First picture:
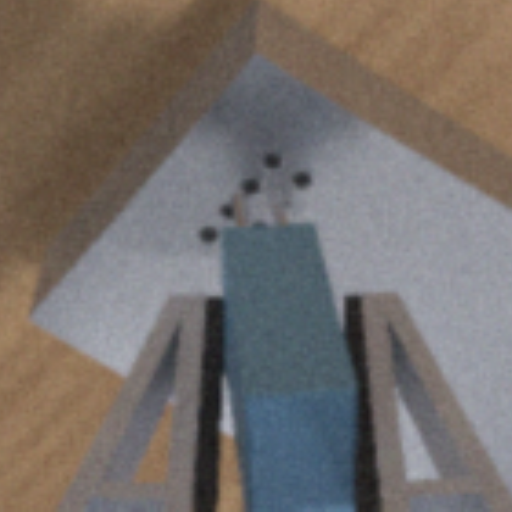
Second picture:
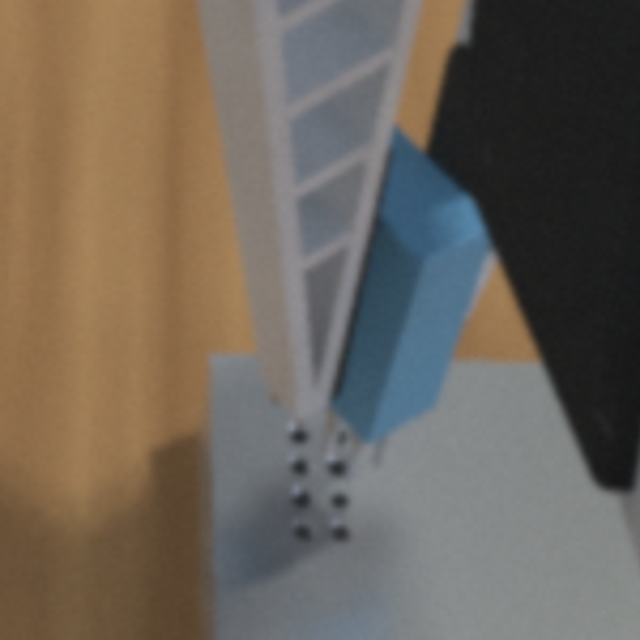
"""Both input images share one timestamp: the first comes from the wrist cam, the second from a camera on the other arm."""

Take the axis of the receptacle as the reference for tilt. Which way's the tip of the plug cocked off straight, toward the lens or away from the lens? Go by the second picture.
Toward
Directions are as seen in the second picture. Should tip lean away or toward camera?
away
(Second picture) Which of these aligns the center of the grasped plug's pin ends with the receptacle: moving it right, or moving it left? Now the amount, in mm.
Right, 0.2 mm
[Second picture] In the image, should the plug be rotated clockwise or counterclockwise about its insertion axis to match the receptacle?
clockwise
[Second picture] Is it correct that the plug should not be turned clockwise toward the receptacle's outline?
No
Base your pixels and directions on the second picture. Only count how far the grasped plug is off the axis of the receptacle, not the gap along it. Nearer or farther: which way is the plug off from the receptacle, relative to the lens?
Farther
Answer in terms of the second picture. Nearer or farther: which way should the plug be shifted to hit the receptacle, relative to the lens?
Nearer
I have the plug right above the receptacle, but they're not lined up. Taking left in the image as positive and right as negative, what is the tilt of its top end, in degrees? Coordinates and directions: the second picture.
-2.6°
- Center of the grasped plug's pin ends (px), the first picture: [259, 244]
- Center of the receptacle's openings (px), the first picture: [255, 209]
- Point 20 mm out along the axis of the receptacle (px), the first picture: [253, 322]
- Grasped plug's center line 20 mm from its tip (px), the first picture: [281, 362]
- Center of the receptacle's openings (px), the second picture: [320, 482]
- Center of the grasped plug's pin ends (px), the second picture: [328, 430]
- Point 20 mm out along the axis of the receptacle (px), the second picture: [345, 366]
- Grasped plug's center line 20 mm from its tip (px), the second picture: [368, 295]
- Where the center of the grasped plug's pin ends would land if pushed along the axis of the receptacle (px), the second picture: [319, 474]
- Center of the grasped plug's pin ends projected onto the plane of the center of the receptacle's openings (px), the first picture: [260, 203]
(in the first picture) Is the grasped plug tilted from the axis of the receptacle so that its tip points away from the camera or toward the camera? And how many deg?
Away, 1.4 degrees
